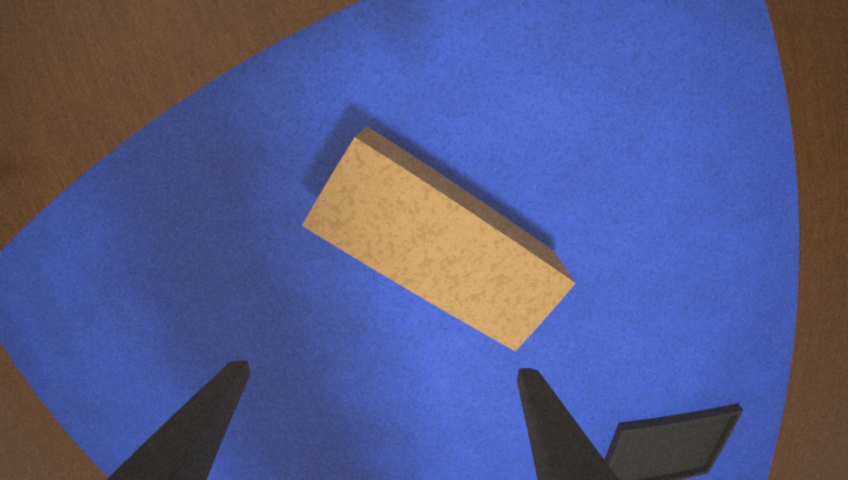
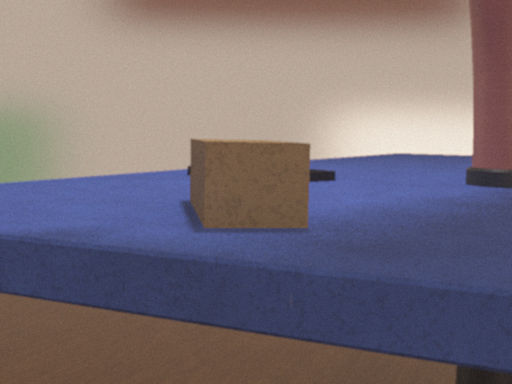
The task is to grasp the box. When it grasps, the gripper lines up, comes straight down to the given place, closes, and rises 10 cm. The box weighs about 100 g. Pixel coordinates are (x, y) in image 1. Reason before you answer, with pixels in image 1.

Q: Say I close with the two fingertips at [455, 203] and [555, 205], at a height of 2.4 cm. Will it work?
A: Way in: a finger hits the box at [457, 212].
Answer: No.
